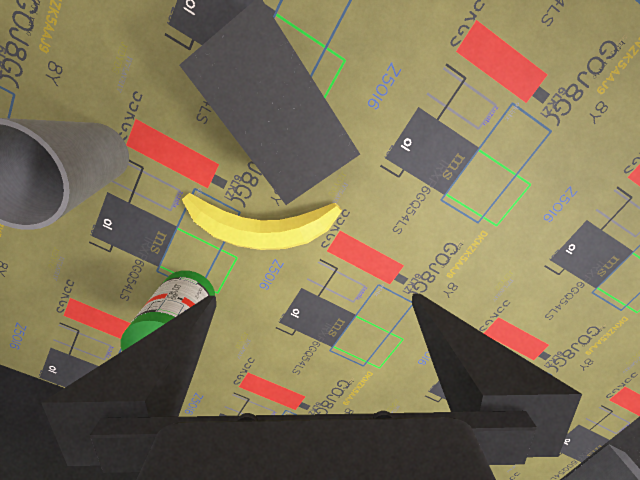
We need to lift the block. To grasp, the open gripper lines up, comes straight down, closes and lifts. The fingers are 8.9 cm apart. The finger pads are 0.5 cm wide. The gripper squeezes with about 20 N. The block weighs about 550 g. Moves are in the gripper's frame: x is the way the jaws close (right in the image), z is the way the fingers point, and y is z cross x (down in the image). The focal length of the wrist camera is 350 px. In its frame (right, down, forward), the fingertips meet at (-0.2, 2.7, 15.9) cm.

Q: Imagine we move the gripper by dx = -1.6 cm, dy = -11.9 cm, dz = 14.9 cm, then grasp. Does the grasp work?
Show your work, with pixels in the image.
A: Open fingertips: (227, 43) and (352, 44)
Their height above the table: 4.6 cm
Way in: a finger hits the block at (214, 39).
Answer: No.

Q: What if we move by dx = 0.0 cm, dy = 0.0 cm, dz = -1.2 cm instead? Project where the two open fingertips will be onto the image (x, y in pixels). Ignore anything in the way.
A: (209, 314) and (419, 312)

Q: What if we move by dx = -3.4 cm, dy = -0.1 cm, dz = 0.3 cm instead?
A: (141, 295) and (336, 293)
